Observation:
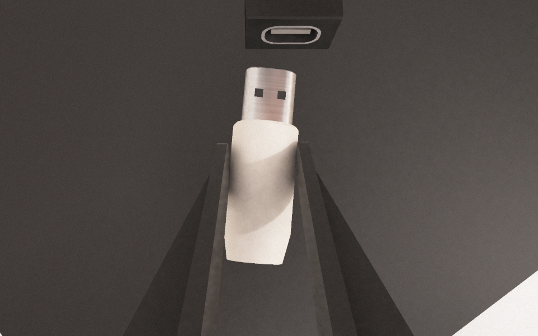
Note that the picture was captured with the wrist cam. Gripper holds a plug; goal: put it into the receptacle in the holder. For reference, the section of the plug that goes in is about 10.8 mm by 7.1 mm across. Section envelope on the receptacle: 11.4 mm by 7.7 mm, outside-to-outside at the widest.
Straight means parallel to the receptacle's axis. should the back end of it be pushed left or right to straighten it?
right

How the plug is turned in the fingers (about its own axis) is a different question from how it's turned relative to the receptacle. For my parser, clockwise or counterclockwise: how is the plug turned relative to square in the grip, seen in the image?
clockwise

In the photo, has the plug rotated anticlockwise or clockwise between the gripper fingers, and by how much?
It has rotated 5° clockwise between the fingers.

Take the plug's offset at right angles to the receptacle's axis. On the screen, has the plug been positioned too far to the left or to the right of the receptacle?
It has been positioned too far to the left.

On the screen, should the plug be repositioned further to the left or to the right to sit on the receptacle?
It should be repositioned further to the right.

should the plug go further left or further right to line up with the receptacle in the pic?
further right
